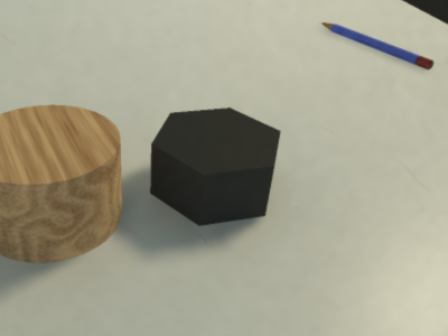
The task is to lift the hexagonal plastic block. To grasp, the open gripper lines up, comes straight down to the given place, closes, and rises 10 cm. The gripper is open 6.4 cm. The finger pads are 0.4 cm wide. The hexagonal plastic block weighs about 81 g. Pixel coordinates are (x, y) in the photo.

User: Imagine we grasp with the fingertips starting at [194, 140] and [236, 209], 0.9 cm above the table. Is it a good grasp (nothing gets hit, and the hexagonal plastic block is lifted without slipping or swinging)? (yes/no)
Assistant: yes
